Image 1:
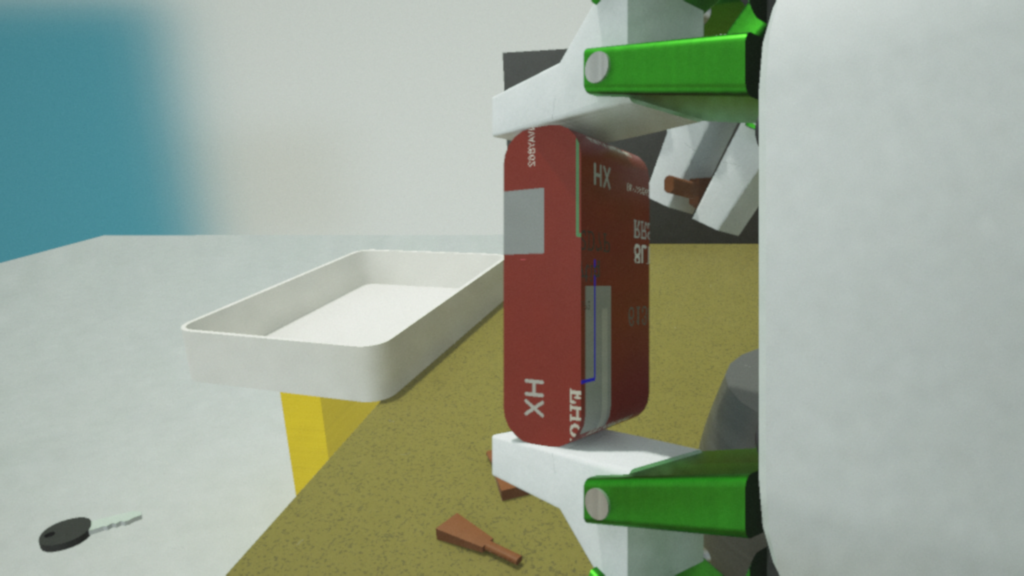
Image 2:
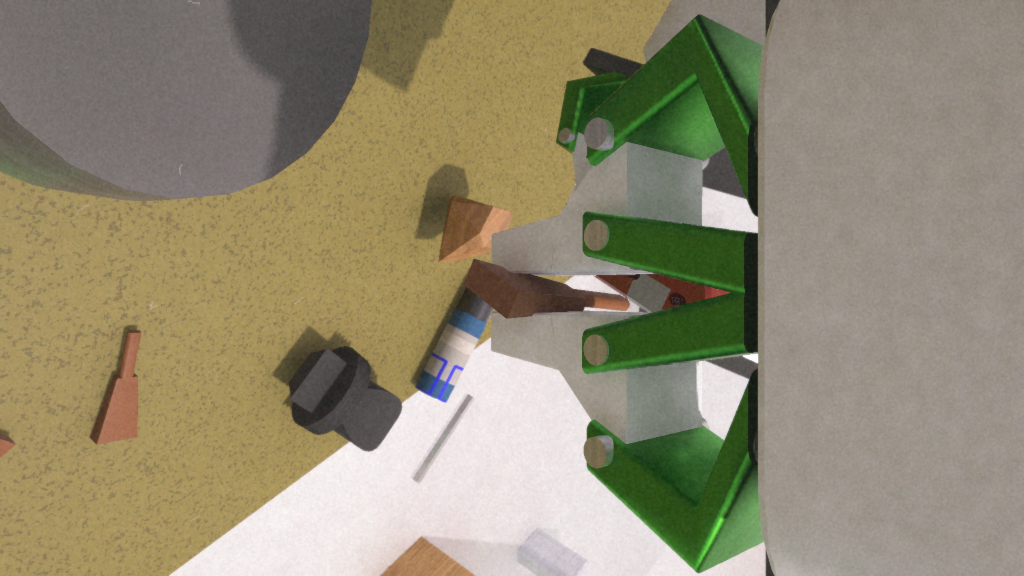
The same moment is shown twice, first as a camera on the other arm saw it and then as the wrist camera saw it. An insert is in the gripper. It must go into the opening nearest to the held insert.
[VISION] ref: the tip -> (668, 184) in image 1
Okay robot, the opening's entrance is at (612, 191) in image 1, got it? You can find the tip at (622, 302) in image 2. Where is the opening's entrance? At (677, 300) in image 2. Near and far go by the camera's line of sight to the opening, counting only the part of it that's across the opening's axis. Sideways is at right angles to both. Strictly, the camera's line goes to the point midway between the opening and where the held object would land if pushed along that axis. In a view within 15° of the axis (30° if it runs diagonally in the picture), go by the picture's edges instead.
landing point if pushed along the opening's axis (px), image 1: (619, 166)
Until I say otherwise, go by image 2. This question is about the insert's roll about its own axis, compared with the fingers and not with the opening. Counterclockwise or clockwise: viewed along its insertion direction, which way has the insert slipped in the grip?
It has slipped clockwise in the grip.
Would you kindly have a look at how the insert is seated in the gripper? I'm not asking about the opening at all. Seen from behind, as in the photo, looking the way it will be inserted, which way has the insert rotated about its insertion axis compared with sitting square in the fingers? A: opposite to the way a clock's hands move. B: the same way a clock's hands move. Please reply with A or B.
B
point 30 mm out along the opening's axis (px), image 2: (595, 297)
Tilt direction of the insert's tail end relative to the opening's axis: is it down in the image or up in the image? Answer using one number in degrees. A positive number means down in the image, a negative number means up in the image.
-3
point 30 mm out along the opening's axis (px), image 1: (666, 206)
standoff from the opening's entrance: 27.6 mm
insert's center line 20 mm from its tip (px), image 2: (557, 295)
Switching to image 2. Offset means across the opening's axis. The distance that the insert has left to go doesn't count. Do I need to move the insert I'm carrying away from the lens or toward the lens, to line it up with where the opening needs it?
I need to move it away from the lens.
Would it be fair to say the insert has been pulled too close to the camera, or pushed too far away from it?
pulled
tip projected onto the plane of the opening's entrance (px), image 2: (696, 304)
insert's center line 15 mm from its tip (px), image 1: (693, 191)
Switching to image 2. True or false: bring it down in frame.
False
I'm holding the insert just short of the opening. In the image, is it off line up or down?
down
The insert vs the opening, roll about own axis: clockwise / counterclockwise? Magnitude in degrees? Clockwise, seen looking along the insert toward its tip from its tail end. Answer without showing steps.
1° counterclockwise
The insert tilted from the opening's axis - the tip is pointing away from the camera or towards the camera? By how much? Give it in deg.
2° away
